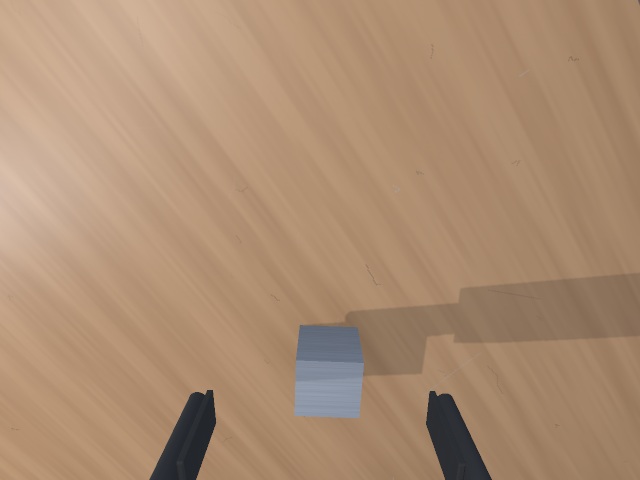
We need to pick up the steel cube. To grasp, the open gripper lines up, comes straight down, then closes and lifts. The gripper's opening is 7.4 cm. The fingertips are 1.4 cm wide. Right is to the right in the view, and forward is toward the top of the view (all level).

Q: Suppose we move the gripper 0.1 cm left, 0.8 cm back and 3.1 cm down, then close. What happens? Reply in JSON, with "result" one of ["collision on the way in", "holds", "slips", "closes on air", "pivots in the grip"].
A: {"result": "holds"}
